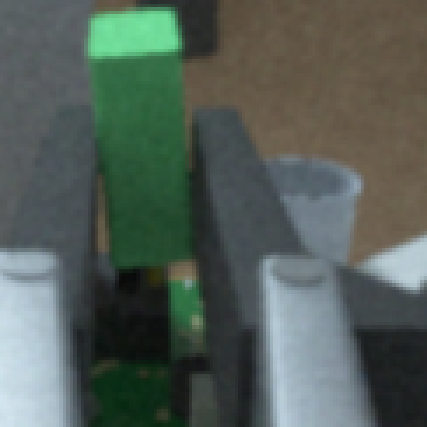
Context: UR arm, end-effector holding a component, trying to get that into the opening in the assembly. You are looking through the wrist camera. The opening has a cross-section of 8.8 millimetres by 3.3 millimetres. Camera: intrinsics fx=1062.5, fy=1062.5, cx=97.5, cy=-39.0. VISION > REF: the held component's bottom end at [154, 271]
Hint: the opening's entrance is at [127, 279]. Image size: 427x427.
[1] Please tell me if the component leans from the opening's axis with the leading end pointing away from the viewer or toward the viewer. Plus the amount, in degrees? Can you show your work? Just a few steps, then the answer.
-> If it were straight, the component would be seen about 64° from end-on
It's seen about 62° from end-on
Its upper end leans 64 - 62 = 2° toward the viewer, so its leading end points away from the viewer
So: away, 2°

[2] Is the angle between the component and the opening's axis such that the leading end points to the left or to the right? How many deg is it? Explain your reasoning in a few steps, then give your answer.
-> Leading end at [154, 271]
30 mm back along its center line: [135, 59]
If it were straight, that would be at [159, 56]
The difference has a component of 23.2 px to the left
At about 7.68 px/mm, that's 23.2 / 7.68 = 3.0 mm
Its upper end leans asin(3.0 / 30) = 6° that way, so its leading end points to the right
So: right, 6°
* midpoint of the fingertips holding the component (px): [144, 168]
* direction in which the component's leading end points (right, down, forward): [0.09, 0.98, 0.20]

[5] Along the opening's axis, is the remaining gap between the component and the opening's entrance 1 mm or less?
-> yes
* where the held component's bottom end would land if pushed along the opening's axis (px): [154, 274]
